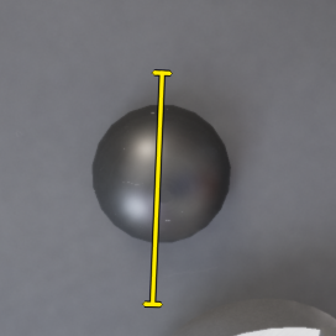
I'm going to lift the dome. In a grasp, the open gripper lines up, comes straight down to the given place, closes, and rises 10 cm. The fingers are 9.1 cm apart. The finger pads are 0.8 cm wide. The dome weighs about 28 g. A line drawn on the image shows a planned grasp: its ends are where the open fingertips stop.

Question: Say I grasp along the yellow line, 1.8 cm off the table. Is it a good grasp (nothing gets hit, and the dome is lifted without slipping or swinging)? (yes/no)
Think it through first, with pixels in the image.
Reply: Open fingertips: [152, 304] and [162, 73]
Way in: clear.
The fingers overlap it by 1.0 cm from their tips.
They meet a corner or a slope.
That's too steep for friction to hold.
Answer: no
